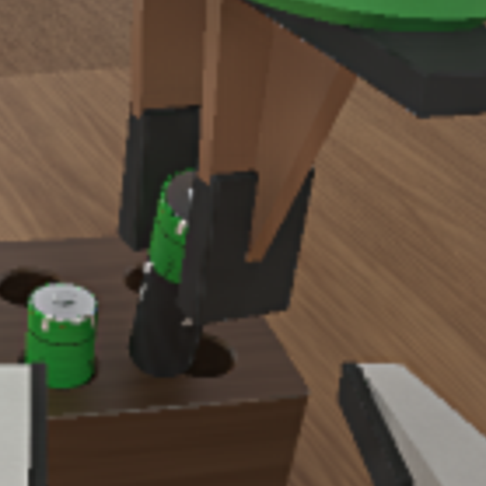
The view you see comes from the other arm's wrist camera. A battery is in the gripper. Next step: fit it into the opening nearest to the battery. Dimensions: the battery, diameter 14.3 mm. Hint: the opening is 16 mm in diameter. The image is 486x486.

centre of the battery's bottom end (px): [161, 350]
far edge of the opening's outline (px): [200, 334]
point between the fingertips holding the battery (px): [199, 270]
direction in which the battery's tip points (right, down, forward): [-0.06, 0.56, 0.83]
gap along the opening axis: 2.5 mm
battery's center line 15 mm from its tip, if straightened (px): [169, 291]
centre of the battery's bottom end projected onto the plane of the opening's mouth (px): [159, 360]

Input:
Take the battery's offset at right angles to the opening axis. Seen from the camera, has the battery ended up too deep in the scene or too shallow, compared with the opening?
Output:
Too shallow

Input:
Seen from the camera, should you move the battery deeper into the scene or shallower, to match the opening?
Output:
Deeper

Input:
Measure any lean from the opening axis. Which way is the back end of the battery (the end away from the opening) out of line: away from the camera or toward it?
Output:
Toward it

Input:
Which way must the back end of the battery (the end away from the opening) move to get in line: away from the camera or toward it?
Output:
Away from the camera
